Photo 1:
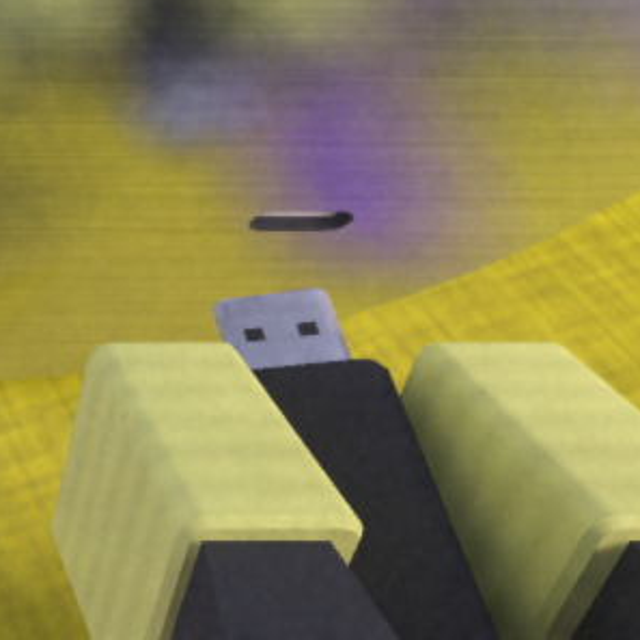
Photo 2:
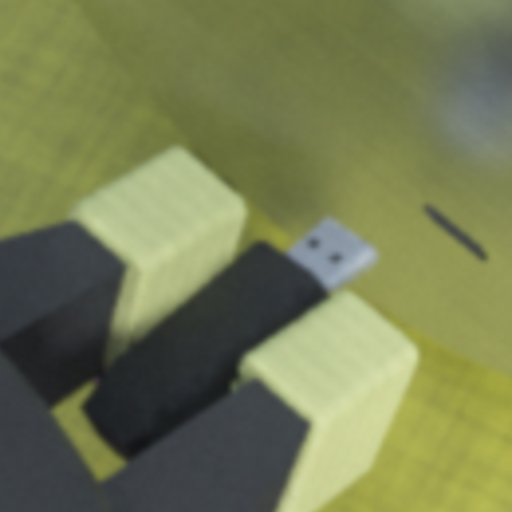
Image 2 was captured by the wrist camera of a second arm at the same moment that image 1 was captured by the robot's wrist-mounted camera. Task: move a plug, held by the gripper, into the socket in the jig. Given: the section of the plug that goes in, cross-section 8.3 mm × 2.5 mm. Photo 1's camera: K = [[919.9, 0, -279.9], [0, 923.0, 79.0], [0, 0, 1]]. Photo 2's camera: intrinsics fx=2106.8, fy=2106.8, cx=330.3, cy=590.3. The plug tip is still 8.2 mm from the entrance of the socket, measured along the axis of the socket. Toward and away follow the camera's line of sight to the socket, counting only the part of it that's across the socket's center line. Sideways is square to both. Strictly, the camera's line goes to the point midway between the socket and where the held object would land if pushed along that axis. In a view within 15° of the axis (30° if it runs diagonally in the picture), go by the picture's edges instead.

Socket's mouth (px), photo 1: (300, 221)
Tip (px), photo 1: (267, 299)
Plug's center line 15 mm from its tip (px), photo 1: (334, 496)
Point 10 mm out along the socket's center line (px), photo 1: (351, 328)
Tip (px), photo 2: (352, 238)
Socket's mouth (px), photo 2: (455, 232)
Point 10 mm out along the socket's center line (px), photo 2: (388, 297)
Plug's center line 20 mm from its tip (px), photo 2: (205, 363)
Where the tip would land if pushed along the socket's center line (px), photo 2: (407, 185)
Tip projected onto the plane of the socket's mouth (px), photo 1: (231, 212)
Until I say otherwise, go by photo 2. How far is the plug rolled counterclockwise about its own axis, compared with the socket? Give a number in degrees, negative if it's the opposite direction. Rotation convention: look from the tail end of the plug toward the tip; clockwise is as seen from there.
+25
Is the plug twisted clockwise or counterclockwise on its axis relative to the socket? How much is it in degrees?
25 degrees counterclockwise
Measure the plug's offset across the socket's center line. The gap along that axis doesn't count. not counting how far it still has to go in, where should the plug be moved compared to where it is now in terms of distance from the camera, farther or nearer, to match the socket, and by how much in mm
nearer, 0.8 mm
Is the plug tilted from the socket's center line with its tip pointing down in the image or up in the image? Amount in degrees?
4 degrees down
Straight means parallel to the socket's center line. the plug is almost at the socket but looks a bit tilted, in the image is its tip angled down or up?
its tip is angled down.
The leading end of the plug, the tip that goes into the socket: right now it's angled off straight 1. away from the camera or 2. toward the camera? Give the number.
2
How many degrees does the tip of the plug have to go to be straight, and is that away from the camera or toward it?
2°, away from the camera
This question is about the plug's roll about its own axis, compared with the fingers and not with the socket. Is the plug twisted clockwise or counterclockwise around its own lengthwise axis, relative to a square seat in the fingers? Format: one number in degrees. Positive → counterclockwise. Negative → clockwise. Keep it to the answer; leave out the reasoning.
+25
